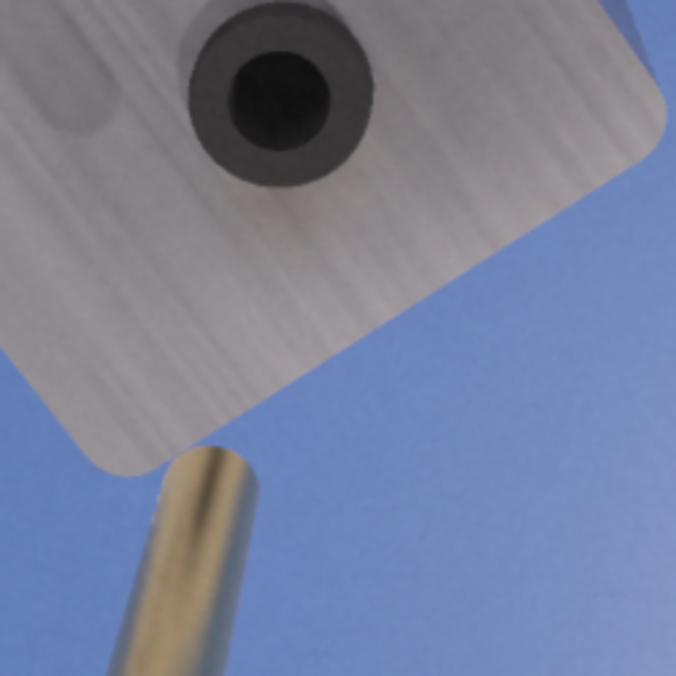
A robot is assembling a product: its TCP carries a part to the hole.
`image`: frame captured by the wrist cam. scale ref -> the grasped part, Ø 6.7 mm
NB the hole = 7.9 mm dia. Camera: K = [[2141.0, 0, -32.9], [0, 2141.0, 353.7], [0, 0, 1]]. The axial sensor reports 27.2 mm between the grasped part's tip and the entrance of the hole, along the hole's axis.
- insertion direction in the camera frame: [0.20, -0.35, 0.91]
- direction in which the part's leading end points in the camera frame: [0.20, -0.35, 0.91]
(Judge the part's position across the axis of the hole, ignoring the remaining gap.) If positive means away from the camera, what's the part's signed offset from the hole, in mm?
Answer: +20.7 mm
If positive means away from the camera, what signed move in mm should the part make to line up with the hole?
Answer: -20.7 mm
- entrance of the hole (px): (278, 101)
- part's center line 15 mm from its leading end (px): (187, 587)
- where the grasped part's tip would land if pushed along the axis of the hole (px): (244, 352)
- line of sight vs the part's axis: 25°
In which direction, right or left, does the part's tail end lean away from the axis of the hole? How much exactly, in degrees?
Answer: 0°
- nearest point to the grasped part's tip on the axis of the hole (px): (249, 202)
